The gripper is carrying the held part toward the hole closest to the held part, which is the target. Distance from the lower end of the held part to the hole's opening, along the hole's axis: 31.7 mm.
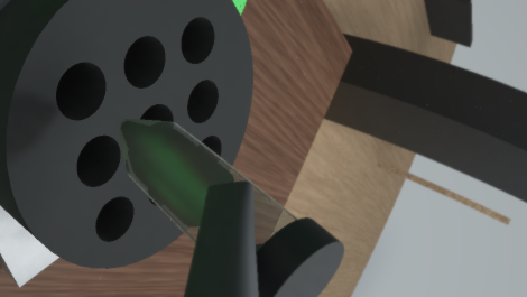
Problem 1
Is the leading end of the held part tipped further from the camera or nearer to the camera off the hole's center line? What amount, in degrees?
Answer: Further, 4 degrees
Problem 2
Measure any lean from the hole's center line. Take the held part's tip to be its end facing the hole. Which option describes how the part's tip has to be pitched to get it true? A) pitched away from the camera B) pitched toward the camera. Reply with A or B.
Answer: B
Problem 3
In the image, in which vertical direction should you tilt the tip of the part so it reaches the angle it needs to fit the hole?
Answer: Down
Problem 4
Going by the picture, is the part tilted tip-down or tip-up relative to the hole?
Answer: tip-up
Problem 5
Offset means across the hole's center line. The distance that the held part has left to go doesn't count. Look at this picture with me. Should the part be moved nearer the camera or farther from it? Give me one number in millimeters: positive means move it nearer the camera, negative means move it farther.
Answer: +4.2 mm
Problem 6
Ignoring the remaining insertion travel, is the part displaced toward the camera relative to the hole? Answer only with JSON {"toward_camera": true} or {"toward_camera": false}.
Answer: {"toward_camera": false}
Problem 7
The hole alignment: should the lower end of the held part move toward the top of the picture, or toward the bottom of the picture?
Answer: Up
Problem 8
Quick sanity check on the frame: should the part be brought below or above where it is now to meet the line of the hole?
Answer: Above
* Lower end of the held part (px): (125, 126)
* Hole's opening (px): (81, 91)
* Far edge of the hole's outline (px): (103, 99)
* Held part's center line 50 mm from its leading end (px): (200, 192)
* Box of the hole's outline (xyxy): [56, 62, 105, 120]
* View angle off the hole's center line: 35 degrees
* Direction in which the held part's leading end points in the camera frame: [-0.64, -0.60, 0.49]
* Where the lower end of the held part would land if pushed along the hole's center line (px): (82, 109)
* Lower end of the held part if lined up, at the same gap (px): (125, 106)
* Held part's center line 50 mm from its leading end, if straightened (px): (220, 165)
